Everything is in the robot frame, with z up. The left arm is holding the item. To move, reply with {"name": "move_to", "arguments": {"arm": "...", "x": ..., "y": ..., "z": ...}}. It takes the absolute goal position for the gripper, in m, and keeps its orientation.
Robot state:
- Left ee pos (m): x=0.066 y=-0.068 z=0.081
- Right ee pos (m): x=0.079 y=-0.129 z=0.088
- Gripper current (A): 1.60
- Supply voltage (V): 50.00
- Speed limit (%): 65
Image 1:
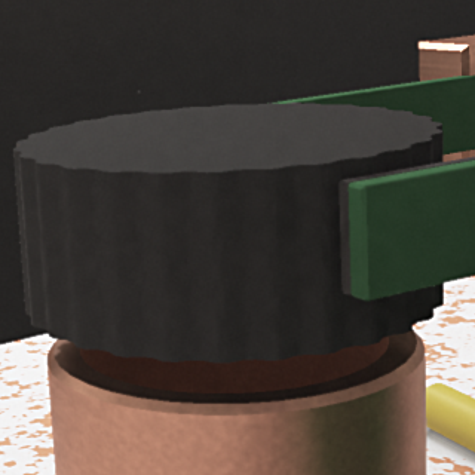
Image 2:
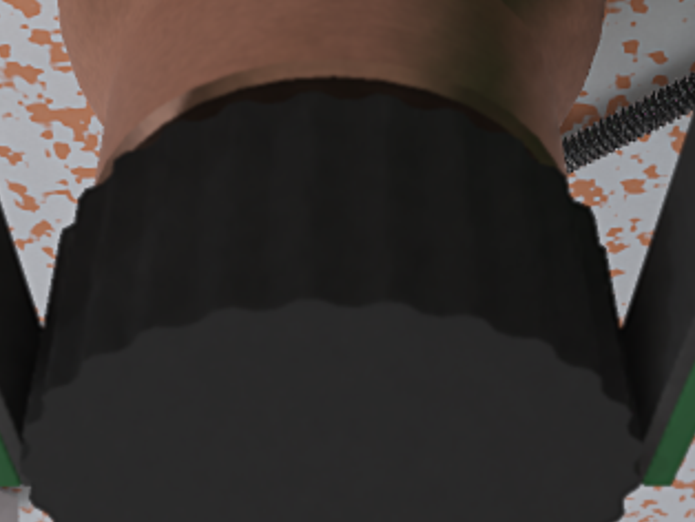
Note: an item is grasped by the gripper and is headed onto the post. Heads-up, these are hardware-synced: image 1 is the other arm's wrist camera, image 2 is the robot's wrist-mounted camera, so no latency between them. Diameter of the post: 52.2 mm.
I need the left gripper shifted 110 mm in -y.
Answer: {"name": "move_to", "arguments": {"arm": "left", "x": 0.066, "y": -0.178, "z": 0.081}}
